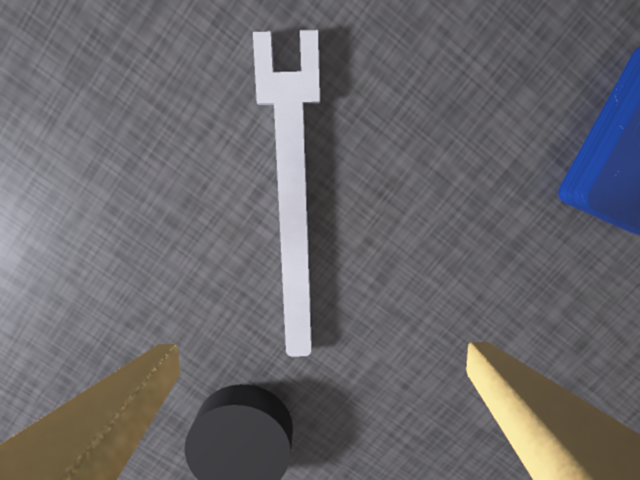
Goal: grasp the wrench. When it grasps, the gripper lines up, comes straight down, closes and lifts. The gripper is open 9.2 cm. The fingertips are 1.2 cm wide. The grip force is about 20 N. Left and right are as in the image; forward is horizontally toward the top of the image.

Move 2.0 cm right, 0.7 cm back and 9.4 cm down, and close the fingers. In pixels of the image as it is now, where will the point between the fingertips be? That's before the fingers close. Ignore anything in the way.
[358, 284]

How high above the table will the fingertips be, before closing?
0.6 cm

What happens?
It slips out as the fingers close.

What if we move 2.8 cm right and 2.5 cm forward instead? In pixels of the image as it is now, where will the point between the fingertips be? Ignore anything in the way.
[416, 282]

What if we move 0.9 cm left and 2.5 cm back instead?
[296, 427]
